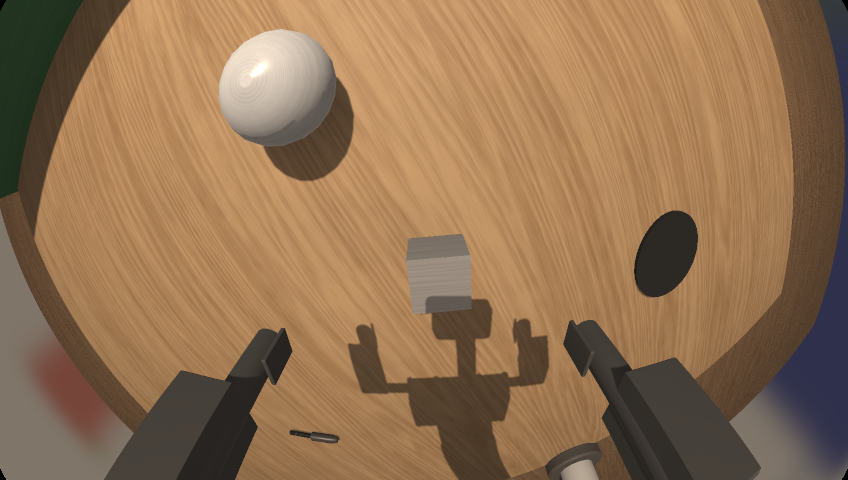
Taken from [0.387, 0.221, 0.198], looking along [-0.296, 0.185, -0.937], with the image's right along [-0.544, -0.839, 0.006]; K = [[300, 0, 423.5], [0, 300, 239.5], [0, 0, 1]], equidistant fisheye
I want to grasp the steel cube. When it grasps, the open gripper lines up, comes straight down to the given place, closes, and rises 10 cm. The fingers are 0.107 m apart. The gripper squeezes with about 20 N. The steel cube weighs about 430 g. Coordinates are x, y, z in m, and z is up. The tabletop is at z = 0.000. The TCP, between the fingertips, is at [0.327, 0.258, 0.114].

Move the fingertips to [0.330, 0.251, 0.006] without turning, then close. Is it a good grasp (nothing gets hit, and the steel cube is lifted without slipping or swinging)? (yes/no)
no
